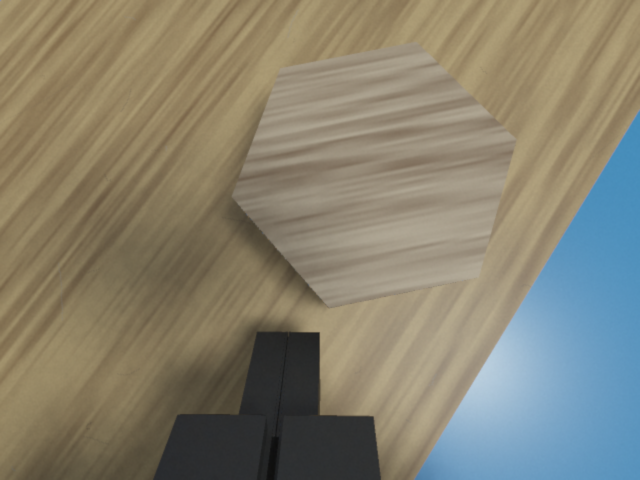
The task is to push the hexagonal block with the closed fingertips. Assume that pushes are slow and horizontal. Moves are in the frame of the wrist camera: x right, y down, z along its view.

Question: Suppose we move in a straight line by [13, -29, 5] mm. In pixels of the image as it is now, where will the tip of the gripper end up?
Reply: [335, 258]

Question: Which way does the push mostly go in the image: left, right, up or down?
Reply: up

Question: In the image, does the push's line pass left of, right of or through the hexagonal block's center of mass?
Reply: Through it

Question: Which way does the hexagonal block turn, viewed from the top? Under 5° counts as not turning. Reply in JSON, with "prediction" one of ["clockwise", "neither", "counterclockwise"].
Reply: {"prediction": "neither"}

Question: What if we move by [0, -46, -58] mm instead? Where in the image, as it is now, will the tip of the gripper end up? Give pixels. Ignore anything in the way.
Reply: [261, 153]
